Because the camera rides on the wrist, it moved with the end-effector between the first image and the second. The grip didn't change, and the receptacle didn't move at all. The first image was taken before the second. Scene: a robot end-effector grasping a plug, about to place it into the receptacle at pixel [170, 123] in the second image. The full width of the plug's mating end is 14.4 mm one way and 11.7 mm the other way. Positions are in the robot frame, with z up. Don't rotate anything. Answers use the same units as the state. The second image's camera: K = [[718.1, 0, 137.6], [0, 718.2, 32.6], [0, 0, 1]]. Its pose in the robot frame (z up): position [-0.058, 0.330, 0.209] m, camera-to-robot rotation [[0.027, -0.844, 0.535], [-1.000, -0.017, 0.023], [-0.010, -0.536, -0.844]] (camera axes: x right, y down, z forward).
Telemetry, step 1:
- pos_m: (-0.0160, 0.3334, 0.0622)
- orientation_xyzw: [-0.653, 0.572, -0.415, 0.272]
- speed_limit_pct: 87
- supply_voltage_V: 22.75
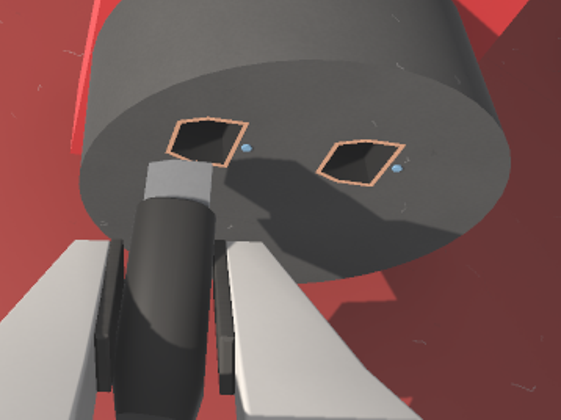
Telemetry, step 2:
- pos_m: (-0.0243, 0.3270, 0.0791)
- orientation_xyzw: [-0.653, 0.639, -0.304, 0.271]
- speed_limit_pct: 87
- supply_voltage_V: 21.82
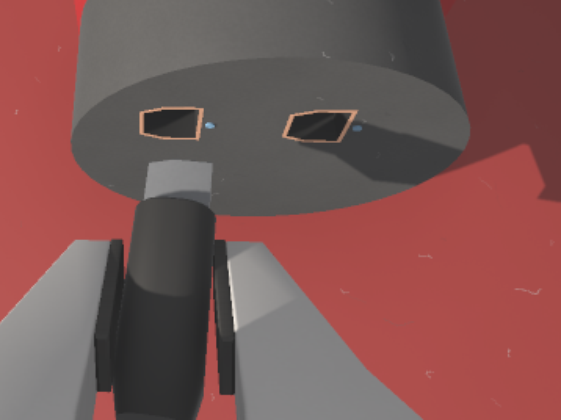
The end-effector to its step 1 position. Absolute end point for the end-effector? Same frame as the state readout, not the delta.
(-0.0160, 0.3334, 0.0622)
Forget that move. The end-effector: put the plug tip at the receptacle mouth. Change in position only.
(0.0189, 0.0015, -0.0164)
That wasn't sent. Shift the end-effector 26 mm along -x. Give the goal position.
(-0.0503, 0.3270, 0.0791)
